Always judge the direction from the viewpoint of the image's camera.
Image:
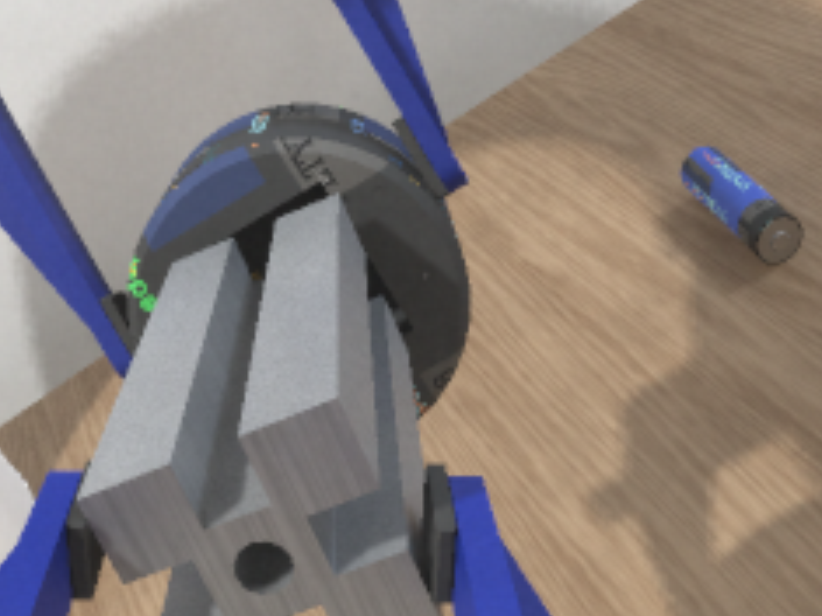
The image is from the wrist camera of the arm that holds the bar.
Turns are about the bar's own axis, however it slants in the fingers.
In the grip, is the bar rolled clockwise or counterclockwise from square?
counterclockwise

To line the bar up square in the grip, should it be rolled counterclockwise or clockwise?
clockwise
